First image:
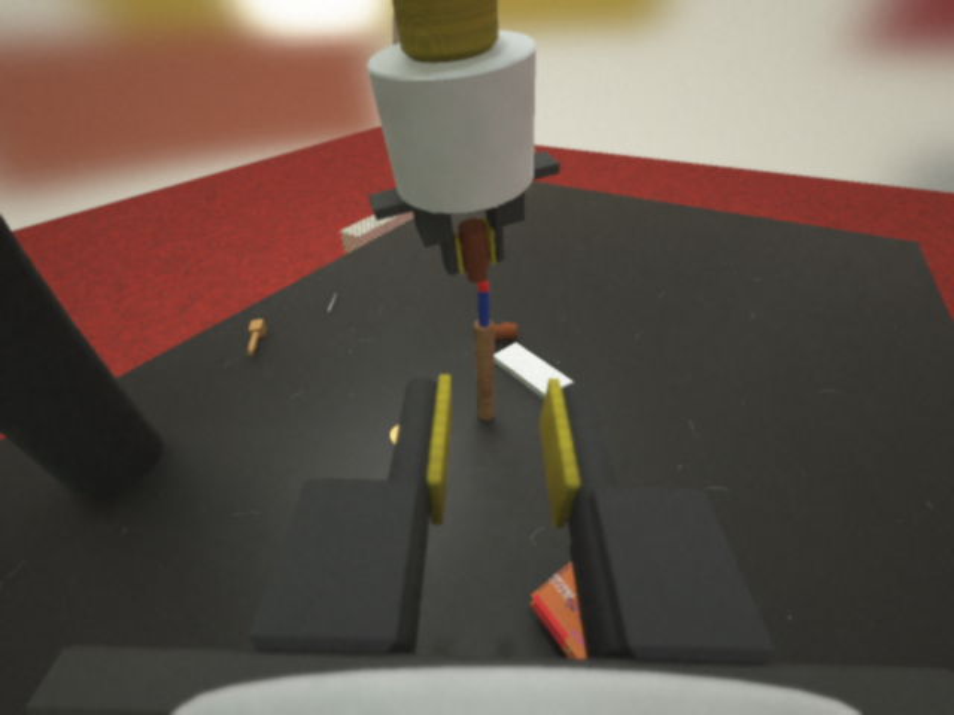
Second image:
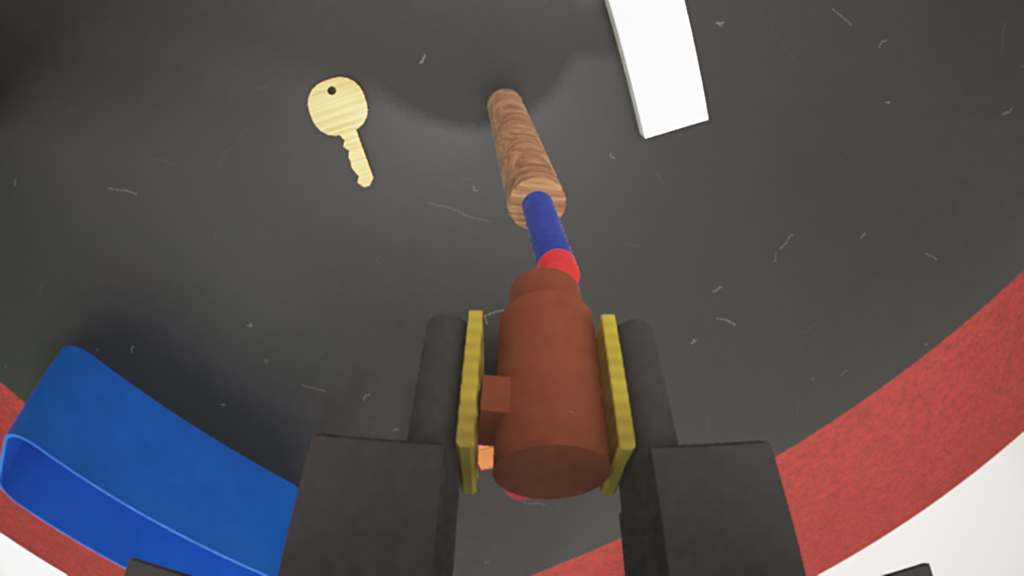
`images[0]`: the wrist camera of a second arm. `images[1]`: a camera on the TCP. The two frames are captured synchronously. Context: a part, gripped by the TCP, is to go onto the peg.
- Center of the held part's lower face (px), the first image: (477, 277)
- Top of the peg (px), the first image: (483, 283)
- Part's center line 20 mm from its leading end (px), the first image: (474, 251)
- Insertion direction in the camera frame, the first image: [0.03, 0.76, 0.65]
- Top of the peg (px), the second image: (560, 277)
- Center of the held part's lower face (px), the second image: (544, 293)
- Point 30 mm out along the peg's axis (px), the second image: (593, 386)
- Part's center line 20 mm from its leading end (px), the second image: (548, 377)
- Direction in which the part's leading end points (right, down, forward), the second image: [0.02, -0.67, 0.75]
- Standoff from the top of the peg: 5 mm
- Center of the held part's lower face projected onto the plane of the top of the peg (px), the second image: (540, 276)
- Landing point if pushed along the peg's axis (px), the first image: (477, 284)
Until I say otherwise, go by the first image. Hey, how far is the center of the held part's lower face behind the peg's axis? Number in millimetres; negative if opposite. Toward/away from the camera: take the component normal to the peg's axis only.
-1
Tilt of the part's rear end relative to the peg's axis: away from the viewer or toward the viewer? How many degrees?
9 degrees toward
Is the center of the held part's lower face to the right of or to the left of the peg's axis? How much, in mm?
4 mm left
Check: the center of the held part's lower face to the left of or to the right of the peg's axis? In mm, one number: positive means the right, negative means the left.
-4
